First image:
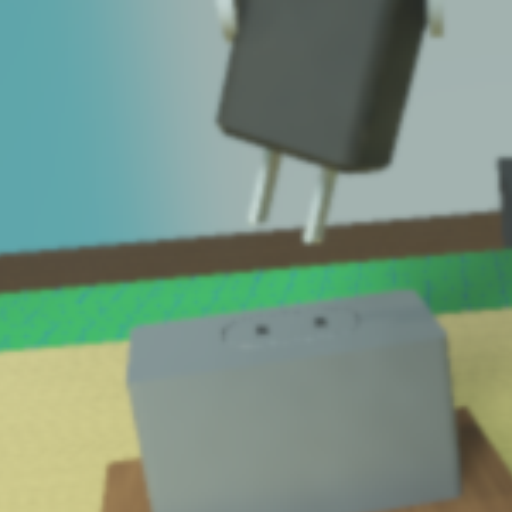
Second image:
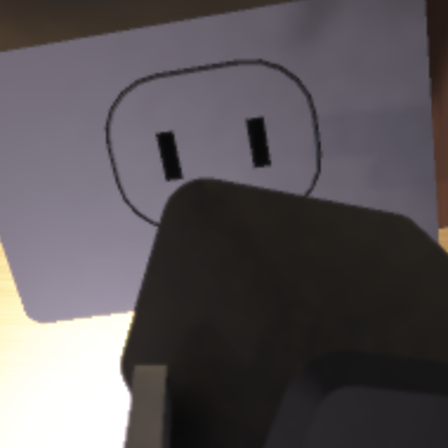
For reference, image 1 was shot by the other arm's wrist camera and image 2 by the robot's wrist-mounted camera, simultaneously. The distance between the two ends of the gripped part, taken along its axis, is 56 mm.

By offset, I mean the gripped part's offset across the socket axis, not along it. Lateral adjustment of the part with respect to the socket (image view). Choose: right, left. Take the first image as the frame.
Left
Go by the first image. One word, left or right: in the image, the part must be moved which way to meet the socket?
left
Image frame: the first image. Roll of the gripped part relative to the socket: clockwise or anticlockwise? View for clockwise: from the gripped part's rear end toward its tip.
clockwise
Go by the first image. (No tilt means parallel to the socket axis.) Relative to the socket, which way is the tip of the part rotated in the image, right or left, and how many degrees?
Left, 21 degrees
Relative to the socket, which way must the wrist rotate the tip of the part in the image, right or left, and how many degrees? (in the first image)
Right, 21 degrees
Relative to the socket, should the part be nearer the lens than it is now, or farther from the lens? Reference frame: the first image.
Farther
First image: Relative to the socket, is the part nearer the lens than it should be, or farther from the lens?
Nearer
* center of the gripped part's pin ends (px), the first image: (285, 232)
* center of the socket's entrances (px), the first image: (291, 326)
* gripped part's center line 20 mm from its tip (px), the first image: (307, 138)
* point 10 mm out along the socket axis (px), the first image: (285, 281)
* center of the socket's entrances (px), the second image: (213, 149)
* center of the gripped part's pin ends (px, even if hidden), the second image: (219, 234)
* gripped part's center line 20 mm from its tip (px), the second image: (275, 310)
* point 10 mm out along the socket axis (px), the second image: (210, 181)
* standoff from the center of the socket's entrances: 21 mm
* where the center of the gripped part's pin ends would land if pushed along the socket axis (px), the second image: (226, 163)
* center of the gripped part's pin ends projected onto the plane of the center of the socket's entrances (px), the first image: (298, 328)
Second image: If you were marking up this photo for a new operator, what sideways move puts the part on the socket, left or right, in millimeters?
Left, 2 mm
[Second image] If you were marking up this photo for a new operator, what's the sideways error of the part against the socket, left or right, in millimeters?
Right, 2 mm
